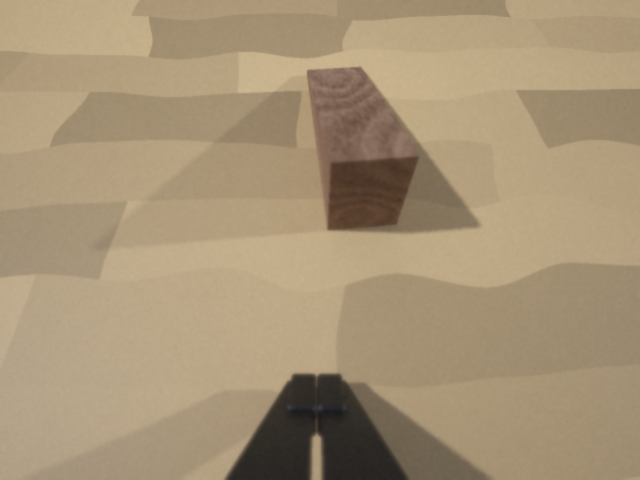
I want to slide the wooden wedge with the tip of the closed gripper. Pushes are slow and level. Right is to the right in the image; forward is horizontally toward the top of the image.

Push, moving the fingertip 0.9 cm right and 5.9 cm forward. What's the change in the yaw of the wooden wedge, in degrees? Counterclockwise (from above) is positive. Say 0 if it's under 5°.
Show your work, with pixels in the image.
The push goes from [316, 386] to [345, 199].
In the image, it goes mostly up.
The center of mass is at [352, 140]. Projected to the push's height, it's at [351, 150].
The push's line passes through the center of mass.
Pushing up, through the center of mass, slides it with almost no turn.
Answer: 0
